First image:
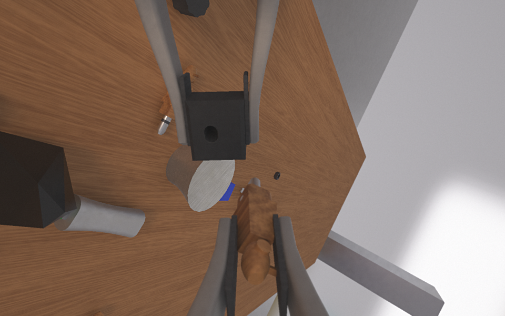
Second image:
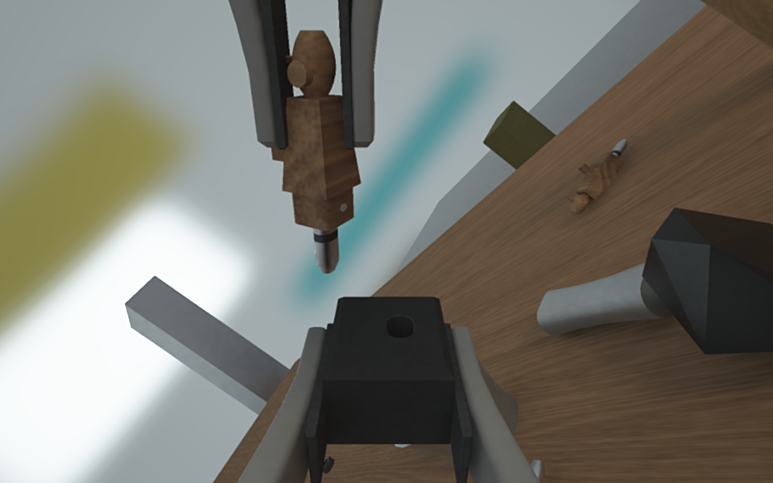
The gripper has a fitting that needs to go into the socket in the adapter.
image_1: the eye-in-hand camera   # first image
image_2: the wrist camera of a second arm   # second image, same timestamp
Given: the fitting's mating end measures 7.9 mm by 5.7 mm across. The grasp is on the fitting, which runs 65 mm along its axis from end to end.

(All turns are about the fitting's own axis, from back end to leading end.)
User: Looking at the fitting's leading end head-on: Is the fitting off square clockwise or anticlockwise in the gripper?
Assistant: anticlockwise
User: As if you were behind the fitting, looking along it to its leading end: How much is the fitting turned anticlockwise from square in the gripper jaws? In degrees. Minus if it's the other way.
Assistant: -29
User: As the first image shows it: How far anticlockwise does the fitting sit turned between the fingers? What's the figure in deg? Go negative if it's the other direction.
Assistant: -29
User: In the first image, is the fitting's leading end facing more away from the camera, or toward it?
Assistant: away
